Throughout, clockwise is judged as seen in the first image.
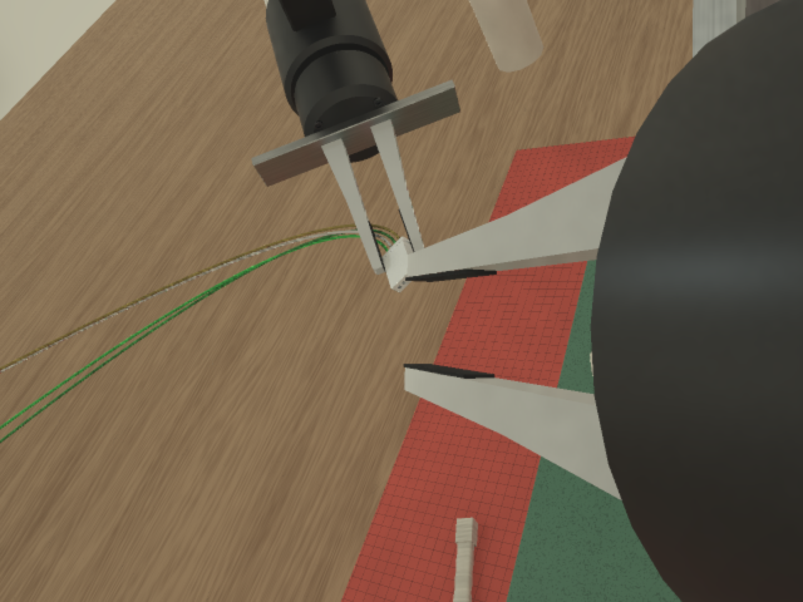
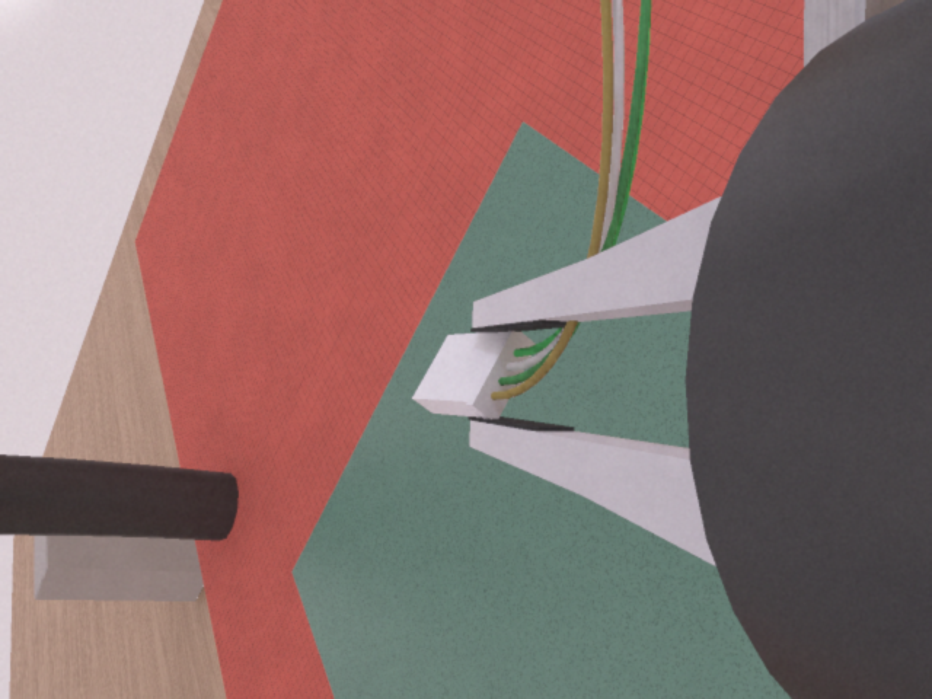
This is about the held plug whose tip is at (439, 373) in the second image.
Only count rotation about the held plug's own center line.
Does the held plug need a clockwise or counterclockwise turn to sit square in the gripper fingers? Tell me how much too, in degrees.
32 deg clockwise
